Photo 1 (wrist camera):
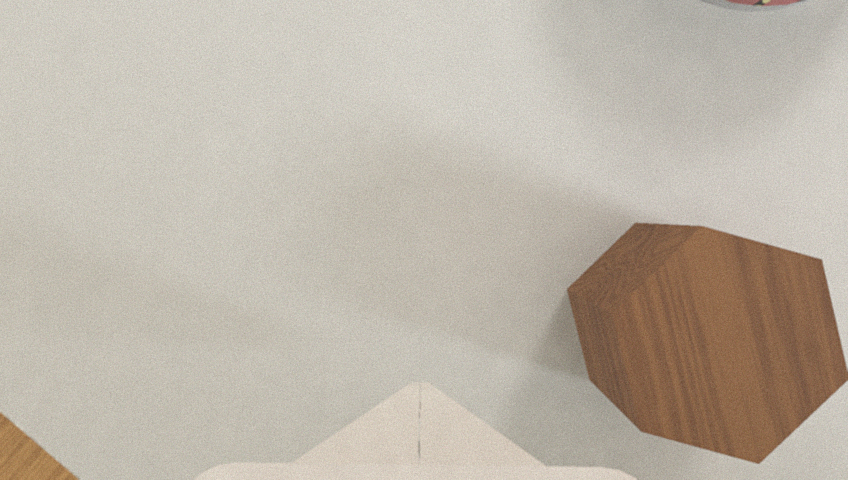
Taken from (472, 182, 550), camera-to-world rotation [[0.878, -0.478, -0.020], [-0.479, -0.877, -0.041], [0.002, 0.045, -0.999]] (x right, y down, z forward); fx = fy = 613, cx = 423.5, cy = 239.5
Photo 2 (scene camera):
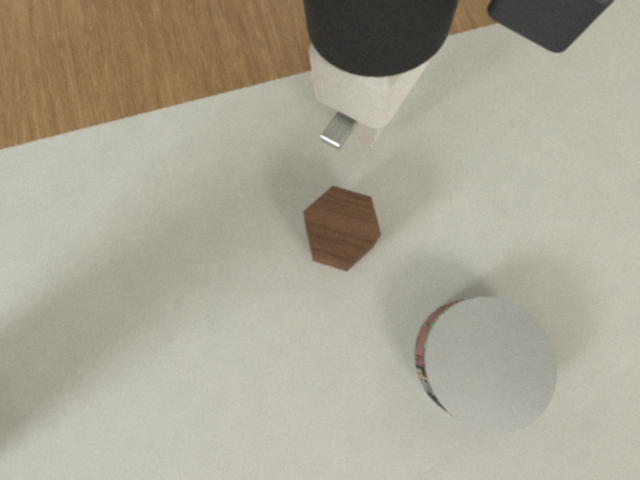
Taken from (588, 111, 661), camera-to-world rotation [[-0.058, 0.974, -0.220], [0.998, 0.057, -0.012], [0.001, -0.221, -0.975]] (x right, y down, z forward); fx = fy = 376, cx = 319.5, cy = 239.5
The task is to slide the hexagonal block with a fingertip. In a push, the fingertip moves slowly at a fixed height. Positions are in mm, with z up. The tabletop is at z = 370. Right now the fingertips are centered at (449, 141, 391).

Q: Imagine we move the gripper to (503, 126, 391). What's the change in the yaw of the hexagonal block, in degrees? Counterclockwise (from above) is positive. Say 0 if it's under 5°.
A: 0

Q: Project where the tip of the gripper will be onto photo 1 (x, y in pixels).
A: (627, 346)

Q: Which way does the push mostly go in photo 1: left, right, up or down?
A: right
